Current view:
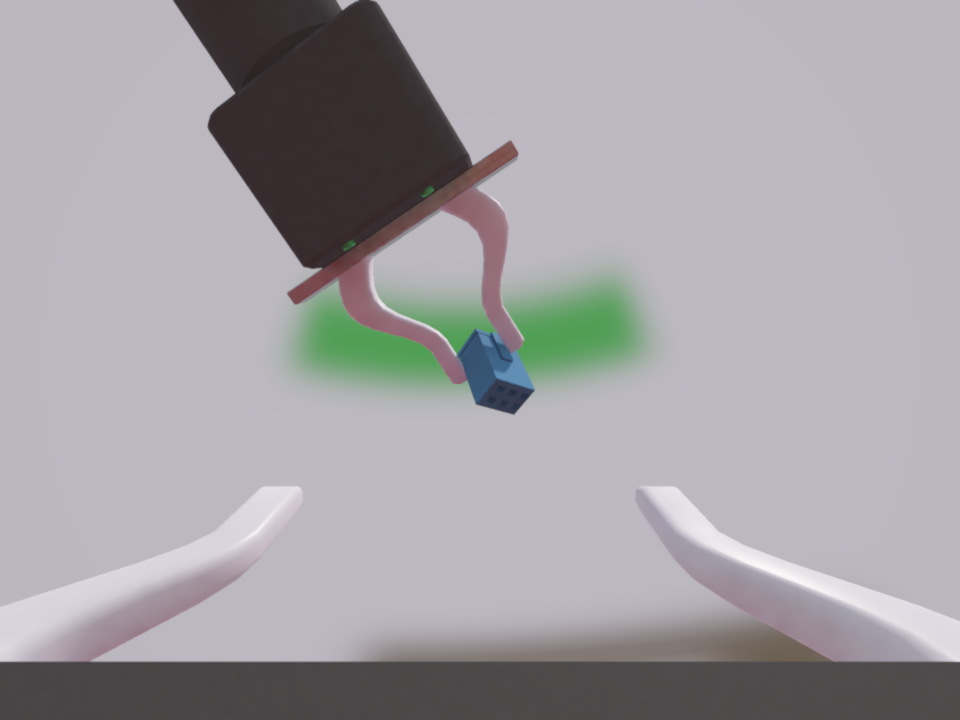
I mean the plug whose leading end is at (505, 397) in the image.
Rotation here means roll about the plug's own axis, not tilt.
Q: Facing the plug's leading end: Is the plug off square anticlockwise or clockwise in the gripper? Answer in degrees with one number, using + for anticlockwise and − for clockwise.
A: 27.8
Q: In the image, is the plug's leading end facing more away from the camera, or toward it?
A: Toward
